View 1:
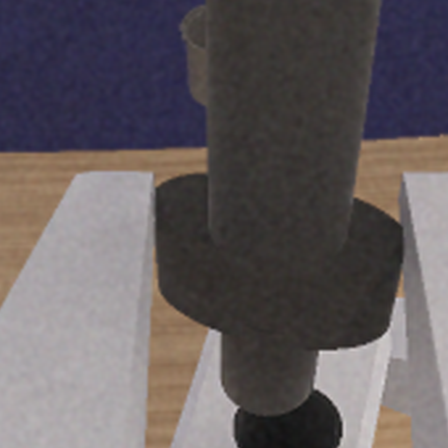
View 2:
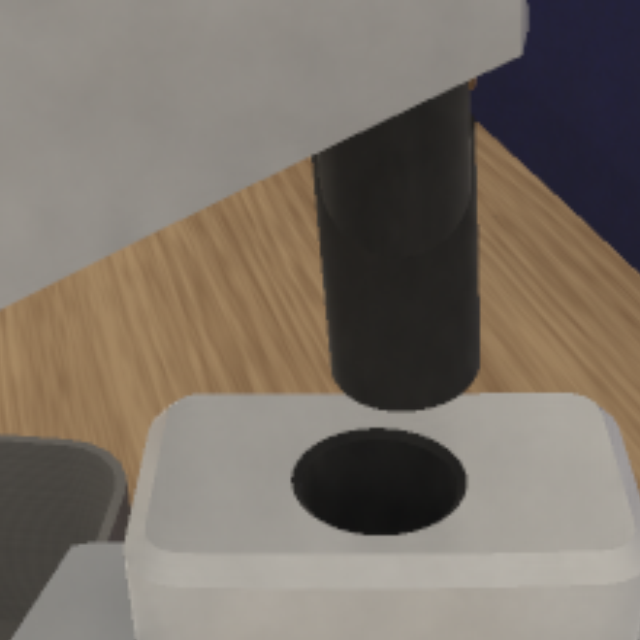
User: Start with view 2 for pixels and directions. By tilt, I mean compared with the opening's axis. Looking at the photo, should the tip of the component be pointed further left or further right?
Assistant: It should be pointed further left.
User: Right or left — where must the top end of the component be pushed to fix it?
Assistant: It must be pushed to the right.
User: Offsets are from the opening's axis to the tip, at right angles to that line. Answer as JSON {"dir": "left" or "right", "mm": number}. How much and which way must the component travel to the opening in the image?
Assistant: {"dir": "left", "mm": 2}
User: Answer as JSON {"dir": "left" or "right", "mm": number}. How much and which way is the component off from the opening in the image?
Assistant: {"dir": "right", "mm": 2}
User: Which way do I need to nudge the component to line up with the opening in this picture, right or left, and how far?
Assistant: Left, 2 mm
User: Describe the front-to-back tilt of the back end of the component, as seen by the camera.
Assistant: Leaning toward the camera
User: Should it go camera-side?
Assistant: Yes.
